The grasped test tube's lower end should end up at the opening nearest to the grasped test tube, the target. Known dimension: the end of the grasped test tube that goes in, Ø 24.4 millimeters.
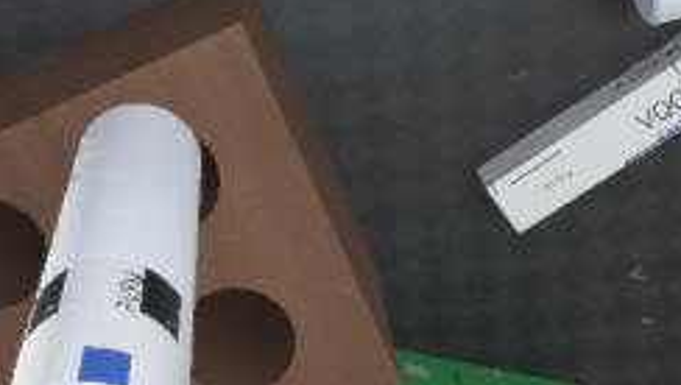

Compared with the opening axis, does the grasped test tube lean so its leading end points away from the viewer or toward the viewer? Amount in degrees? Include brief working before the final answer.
Leading end at [139, 160]
50 mm back along its center line: [119, 280]
If it were straight, that would be at [113, 256]
The difference has a component of 22.4 px away from the viewer
At about 5.65 px/mm, that's 22.4 / 5.65 = 4.0 mm
Its back end leans asin(4.0 / 50) = 5° that way, so its leading end points toward the viewer
Final answer: 5° toward
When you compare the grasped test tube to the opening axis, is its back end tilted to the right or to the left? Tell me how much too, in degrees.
2° right
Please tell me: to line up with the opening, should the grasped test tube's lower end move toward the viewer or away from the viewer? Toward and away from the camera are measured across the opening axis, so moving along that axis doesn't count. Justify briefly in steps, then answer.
Leading end at [139, 160], opening at [156, 182]
Gap along the axis ≈ 7.9 mm
Pushed straight in, it lands at [142, 148]
Its miss has a component of 29.9 px toward the viewer
Scale that way ≈ 4.64 px/mm
Offset = 29.9 / 4.64 = 6.4 mm
Final answer: away
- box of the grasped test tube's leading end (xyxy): [84, 108, 194, 210]
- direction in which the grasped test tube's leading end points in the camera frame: [0.08, -0.48, 0.88]
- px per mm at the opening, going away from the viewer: 4.6
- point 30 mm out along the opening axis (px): [145, 235]
